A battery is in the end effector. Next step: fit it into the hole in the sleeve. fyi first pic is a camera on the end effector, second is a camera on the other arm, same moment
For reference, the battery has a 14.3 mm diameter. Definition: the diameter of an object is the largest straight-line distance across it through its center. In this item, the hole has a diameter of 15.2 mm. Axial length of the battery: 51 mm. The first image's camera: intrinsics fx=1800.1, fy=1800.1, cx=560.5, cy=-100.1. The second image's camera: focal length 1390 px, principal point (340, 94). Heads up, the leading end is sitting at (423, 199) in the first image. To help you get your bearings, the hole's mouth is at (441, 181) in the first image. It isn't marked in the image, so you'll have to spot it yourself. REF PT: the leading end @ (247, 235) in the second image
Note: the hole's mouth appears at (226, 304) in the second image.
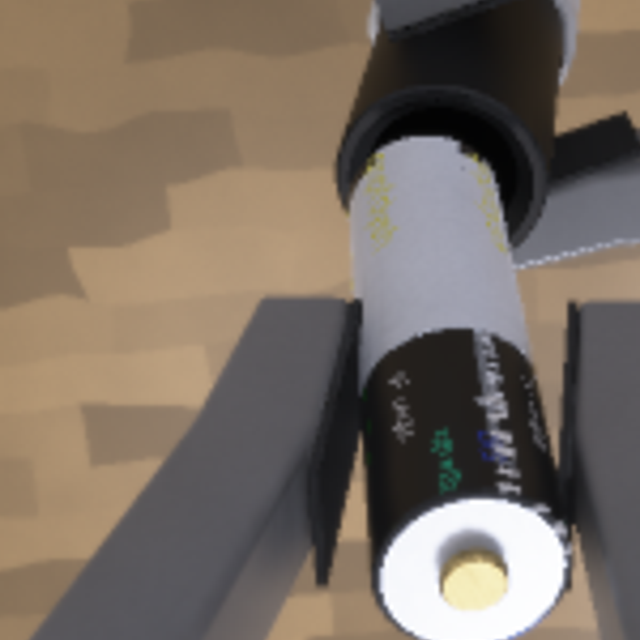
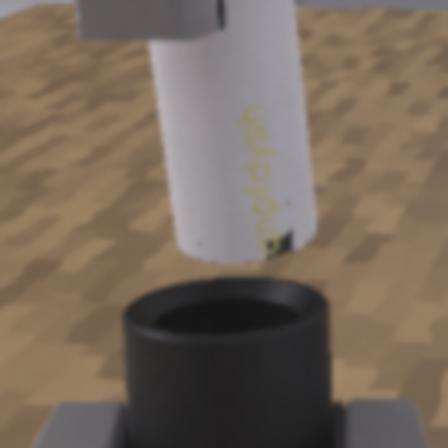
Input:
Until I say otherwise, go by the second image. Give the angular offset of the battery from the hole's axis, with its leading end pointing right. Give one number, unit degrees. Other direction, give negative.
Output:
4

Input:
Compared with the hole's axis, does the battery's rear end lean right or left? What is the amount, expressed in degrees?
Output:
Left, 4 deg

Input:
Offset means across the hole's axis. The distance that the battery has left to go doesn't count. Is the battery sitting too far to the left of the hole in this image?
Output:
No

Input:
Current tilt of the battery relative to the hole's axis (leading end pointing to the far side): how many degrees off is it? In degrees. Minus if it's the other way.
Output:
10

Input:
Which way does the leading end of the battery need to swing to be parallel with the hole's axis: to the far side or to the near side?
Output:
Near side
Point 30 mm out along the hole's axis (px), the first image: (401, 365)
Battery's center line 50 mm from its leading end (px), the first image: (473, 573)
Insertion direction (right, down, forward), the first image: [0.05, -0.37, 0.93]
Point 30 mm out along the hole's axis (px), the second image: (213, 14)
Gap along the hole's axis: 7.3 mm
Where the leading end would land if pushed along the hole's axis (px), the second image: (250, 303)
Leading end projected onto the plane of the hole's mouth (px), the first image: (431, 161)
